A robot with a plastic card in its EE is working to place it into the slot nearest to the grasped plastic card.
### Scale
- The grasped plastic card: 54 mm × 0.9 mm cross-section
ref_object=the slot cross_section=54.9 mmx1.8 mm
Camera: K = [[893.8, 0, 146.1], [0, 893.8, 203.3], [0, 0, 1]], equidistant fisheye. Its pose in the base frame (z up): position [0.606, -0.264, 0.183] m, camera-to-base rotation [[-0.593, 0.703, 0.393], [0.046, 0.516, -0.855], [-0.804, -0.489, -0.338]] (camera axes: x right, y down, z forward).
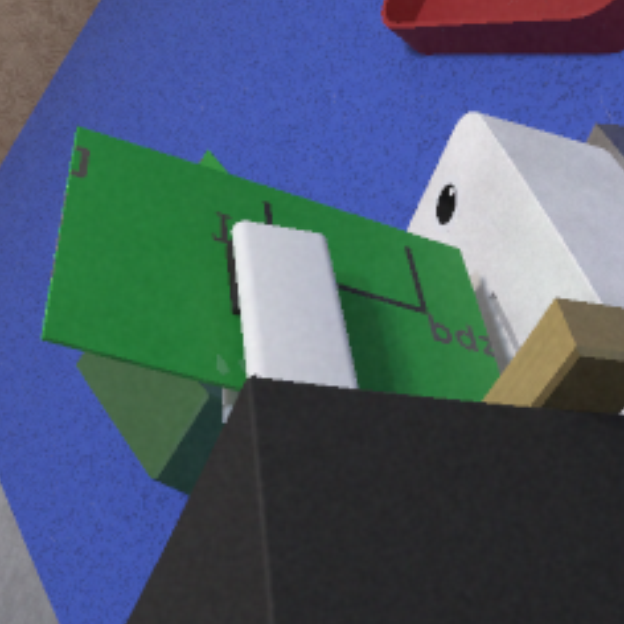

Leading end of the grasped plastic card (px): (489, 342)
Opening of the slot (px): (533, 382)
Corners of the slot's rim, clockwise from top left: (494, 292), (583, 485), (578, 492), (490, 298)
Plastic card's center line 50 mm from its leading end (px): (259, 276)
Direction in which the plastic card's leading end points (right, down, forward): [0.94, 0.29, 0.19]
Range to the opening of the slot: 17.9 cm
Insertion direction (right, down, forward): [0.97, 0.20, 0.15]
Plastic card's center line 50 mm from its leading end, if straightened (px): (249, 300)
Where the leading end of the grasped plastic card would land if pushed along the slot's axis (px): (524, 348)
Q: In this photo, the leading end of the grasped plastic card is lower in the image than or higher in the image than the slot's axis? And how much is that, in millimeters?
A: Higher, 6.4 mm
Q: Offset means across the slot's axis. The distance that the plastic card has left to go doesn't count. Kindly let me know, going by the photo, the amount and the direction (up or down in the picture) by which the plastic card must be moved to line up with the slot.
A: Down, 6.4 mm
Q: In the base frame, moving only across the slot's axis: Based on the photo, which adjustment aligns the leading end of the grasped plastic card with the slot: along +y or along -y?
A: +y
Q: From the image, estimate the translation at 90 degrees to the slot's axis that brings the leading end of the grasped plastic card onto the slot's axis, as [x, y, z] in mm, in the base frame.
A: [2.0, 8.0, -0.7]
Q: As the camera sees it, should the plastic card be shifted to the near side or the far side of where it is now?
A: the near side
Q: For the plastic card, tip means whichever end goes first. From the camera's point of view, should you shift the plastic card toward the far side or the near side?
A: The near side
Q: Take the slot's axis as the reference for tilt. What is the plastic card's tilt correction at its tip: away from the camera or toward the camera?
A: The tip needs 2.8° toward the camera.
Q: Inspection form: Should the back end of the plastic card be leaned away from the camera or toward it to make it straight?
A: The back end should be leaned 2.8° away from the camera.
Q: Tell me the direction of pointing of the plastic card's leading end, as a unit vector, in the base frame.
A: [-0.28, 0.03, -0.96]
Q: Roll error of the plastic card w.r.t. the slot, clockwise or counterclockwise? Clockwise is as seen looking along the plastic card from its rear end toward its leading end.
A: Clockwise
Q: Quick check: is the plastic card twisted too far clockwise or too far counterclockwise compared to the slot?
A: clockwise
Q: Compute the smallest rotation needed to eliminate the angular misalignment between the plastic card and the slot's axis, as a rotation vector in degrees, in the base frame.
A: [-1, 6, 0]
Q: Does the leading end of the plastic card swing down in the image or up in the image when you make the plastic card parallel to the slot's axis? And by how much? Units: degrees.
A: Up, 5.1°
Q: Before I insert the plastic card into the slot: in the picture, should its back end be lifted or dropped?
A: Dropped
